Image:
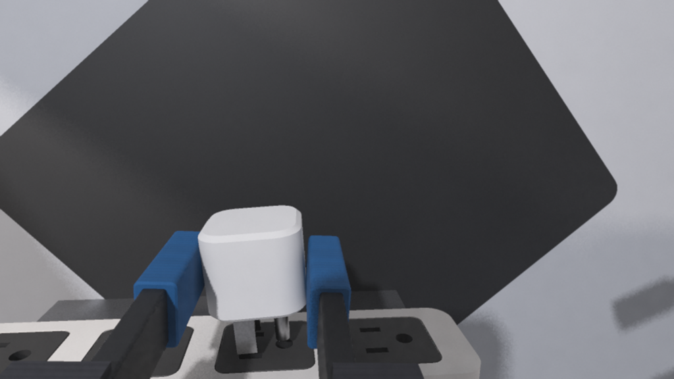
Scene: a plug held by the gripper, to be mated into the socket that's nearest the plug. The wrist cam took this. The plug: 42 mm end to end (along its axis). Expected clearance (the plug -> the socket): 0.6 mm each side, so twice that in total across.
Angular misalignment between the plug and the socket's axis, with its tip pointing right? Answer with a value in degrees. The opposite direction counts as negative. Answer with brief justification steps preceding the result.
Tip at (265, 339)
30 mm back along its center line: (256, 256)
If it were straight, that would be at (264, 255)
The difference has a component of 7.9 px left
At about 3.21 px/mm, that's 7.9 / 3.21 = 2.5 mm
Its rear end leans asin(2.5 / 30) = 5° that way, so its tip points right
So: 5
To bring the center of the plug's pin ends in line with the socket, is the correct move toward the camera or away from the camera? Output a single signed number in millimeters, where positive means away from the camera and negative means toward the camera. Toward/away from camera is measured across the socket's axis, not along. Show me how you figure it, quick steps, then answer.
Tip at (265, 339), socket at (267, 344)
Gap along the axis ≈ 3.6 mm
Pushed straight in, it lands at (265, 349)
Its miss has a component of 5.0 px toward the camera
Scale that way ≈ 1.71 px/mm
Offset = 5.0 / 1.71 = 2.9 mm
So: 2.9
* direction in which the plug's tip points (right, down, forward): [0.06, 0.96, 0.26]
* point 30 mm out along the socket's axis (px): (265, 262)
